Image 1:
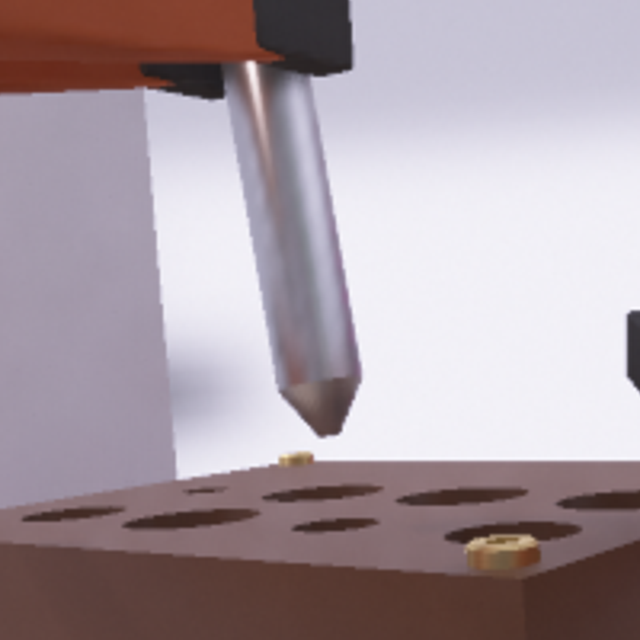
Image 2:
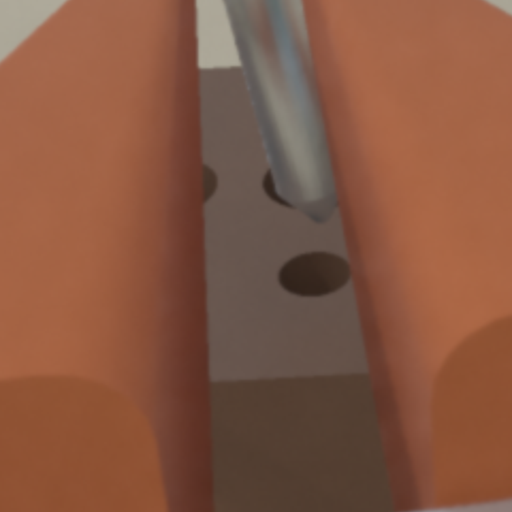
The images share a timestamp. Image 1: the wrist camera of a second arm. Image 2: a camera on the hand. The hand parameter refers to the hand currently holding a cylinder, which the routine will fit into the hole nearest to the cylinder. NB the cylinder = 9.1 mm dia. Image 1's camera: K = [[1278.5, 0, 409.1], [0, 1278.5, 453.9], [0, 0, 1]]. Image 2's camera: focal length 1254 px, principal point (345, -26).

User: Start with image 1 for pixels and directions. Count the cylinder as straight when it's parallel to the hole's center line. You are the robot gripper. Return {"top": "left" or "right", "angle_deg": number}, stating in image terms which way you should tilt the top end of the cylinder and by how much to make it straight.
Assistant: {"top": "right", "angle_deg": 5}
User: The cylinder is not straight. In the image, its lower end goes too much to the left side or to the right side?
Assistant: right
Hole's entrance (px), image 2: (314, 273)
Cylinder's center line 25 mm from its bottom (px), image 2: (274, 40)
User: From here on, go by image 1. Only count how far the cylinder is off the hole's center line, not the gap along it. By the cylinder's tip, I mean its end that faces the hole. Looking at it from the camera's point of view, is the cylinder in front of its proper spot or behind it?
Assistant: front
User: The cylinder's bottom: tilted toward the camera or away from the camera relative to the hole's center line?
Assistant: Toward
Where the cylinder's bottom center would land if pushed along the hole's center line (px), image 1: (336, 528)
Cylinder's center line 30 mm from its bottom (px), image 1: (280, 154)
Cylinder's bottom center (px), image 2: (322, 218)
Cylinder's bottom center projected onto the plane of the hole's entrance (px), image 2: (328, 281)
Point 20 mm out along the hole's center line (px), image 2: (302, 139)
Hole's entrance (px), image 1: (335, 525)
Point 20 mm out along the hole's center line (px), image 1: (321, 336)
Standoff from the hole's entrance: 9.6 mm
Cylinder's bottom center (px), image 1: (329, 436)
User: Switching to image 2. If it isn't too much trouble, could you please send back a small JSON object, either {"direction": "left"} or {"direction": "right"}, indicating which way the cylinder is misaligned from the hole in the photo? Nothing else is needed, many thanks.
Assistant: {"direction": "right"}
